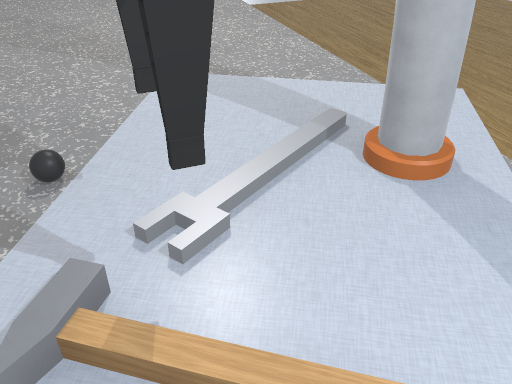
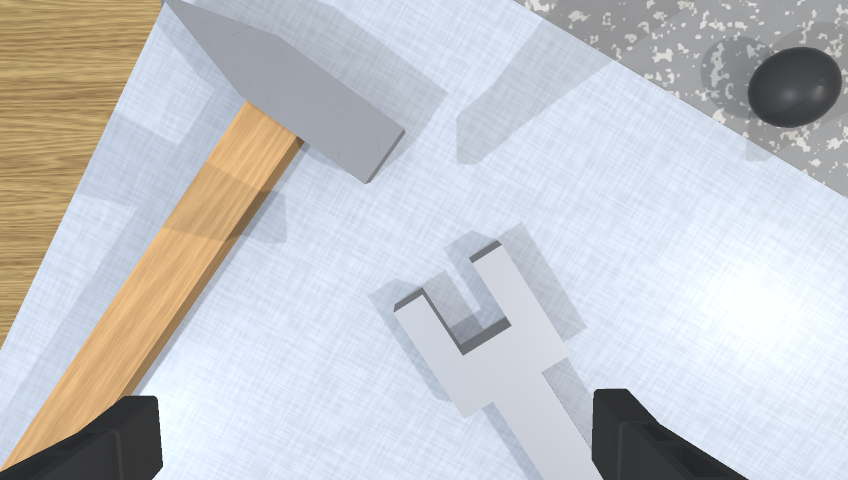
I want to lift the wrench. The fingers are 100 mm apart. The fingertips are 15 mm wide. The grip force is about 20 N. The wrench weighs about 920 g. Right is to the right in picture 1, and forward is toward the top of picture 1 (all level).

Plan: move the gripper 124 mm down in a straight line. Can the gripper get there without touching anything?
No.
